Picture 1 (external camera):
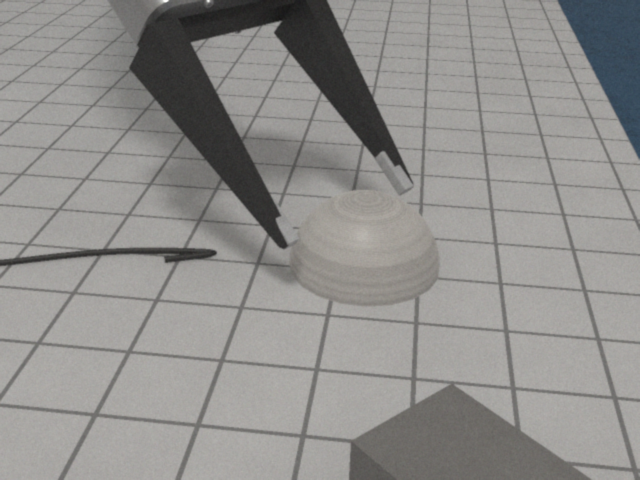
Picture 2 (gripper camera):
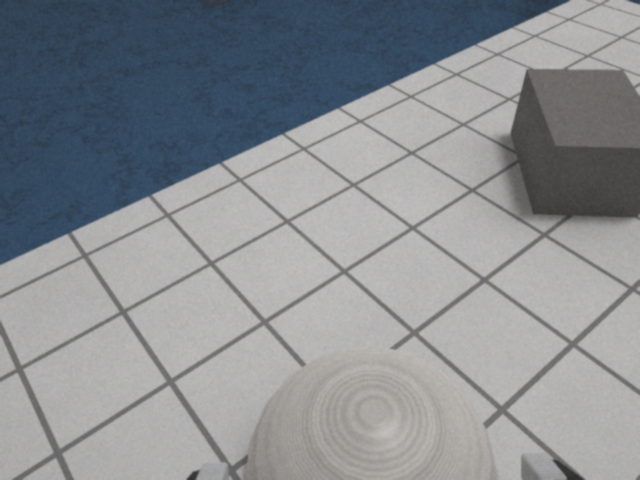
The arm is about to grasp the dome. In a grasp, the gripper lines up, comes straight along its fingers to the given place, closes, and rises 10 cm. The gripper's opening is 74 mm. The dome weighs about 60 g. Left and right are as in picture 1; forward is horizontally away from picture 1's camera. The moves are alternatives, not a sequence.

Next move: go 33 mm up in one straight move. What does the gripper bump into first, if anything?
Nothing

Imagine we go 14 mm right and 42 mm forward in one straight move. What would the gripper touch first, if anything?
The dome

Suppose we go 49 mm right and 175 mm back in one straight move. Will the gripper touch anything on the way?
Yes

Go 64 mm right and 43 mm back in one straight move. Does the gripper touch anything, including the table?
No

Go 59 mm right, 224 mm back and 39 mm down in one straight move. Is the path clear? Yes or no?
No
